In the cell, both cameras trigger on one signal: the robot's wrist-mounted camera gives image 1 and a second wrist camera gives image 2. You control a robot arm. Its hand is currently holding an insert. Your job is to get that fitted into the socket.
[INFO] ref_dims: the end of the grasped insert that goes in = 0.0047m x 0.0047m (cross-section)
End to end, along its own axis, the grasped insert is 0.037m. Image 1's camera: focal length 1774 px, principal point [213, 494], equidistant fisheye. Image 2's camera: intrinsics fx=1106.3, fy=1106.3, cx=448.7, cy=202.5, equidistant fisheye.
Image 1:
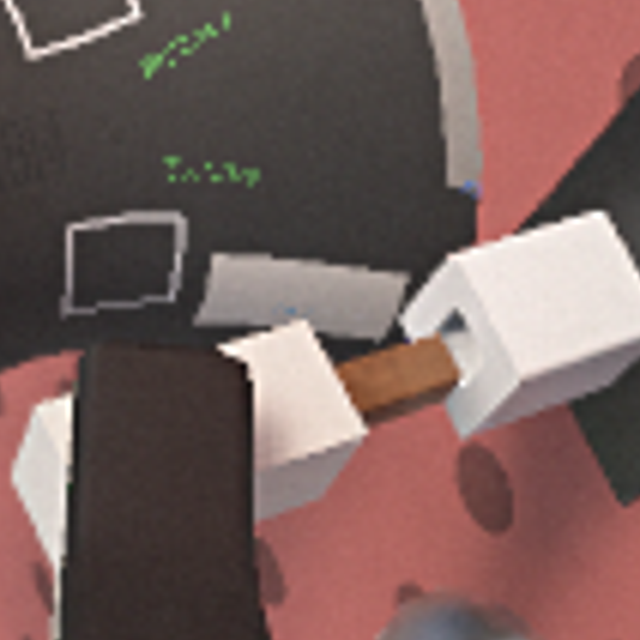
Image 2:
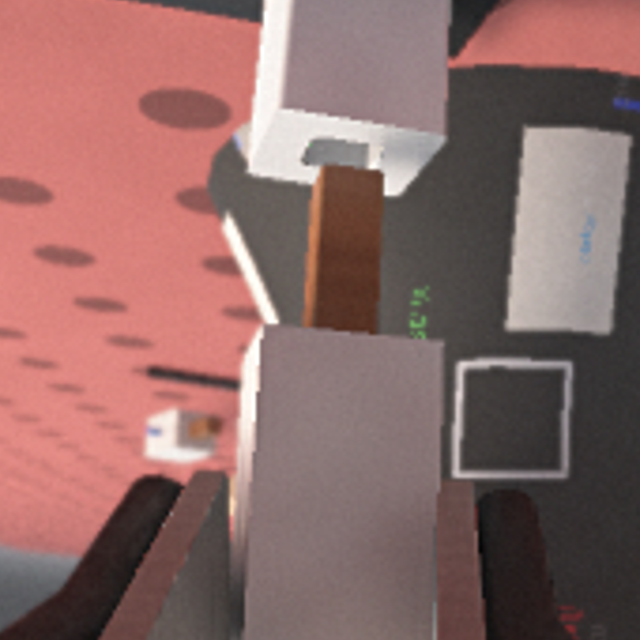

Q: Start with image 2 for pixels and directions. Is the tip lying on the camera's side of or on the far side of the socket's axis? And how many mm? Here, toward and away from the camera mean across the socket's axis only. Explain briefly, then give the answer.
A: Image 2: tip at [348, 178], socket at [342, 155]
Image 1: tip at [442, 367], socket at [458, 348]
Let g be the gap along the axis, d the offset away from image 2's camera, and s the offset to the right in image 2
s ≈ 0.5 mm
In image 2 it looks 1.6 mm out along the axis: 0.92 g + 0.4 d = 1.6
In image 1 it looks 1.0 mm across the axis (down is positive): -0.86 d + 0.5 s = 1.0
Solving: g = 2.1 mm, d = -0.9 mm
=> 0.9 mm to the camera's side
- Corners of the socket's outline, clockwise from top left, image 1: [456, 307], [485, 362], [460, 388], [432, 335]
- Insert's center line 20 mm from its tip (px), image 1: [240, 436]
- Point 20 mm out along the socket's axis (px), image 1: [259, 415]
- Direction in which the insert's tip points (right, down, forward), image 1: [0.86, -0.31, 0.40]
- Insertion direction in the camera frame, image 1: [0.86, -0.31, 0.40]
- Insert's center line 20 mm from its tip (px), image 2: [333, 448]
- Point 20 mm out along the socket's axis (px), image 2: [327, 419]
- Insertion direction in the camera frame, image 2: [0.02, -0.93, 0.37]
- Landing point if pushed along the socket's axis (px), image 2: [349, 151]
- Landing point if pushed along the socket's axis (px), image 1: [462, 360]
